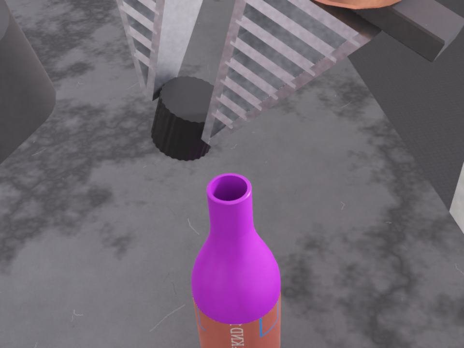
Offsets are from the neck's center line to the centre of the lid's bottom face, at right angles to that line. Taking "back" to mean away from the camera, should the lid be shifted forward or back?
forward

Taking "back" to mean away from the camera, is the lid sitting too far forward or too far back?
too far back

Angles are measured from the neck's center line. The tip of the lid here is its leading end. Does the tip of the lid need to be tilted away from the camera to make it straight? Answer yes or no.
no

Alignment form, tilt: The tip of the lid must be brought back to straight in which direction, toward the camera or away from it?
The tip must be brought back 9° toward the camera.

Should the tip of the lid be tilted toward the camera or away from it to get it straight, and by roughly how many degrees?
Toward the camera, 9°

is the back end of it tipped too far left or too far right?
right

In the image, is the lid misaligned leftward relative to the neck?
Yes
